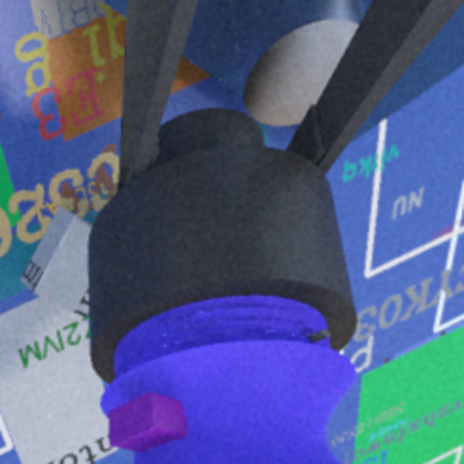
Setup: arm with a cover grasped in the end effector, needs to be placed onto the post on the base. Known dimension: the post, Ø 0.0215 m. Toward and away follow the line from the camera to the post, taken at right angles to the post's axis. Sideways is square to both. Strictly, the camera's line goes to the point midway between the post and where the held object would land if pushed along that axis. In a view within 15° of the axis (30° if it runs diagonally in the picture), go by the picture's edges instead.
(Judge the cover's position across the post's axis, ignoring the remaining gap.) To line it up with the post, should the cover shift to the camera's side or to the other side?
the camera's side
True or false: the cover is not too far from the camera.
False
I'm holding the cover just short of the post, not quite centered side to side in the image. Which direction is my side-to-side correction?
Rightward.
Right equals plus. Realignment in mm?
21 mm
